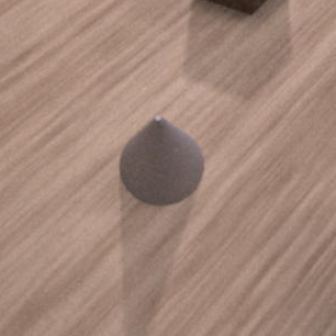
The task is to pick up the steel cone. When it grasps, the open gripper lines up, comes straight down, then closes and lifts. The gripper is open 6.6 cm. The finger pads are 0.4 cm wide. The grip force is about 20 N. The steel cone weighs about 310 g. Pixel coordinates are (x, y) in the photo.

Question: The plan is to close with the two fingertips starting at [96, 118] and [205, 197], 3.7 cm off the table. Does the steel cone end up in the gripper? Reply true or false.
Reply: false
